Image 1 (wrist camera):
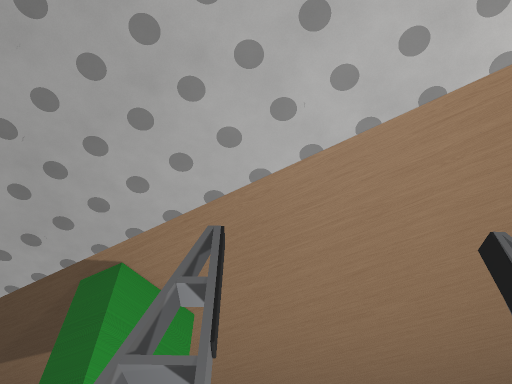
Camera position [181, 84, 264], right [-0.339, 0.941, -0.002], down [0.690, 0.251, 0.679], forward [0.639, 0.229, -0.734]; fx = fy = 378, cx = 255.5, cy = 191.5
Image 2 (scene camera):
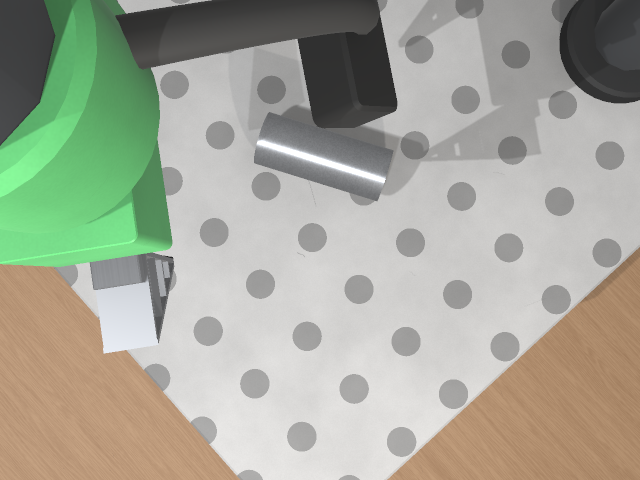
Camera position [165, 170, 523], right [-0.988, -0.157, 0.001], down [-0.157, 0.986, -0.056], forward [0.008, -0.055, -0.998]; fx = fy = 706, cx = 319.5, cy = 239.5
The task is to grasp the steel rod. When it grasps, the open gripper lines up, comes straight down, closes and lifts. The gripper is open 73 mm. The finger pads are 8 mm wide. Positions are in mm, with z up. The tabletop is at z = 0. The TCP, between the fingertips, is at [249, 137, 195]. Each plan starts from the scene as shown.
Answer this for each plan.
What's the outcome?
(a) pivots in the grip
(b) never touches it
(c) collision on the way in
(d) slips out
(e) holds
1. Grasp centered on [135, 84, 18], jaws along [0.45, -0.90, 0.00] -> d
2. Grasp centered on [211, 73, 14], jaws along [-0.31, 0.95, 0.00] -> a
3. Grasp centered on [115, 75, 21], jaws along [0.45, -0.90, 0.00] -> b
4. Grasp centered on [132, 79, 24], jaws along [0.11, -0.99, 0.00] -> d
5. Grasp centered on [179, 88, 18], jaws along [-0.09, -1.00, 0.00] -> e
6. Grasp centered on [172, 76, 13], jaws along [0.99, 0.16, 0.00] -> c
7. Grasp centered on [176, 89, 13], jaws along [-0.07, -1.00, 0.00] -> e
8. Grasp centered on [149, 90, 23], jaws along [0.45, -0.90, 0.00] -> d
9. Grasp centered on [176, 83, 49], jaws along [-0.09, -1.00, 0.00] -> b
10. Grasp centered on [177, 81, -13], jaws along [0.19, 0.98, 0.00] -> c
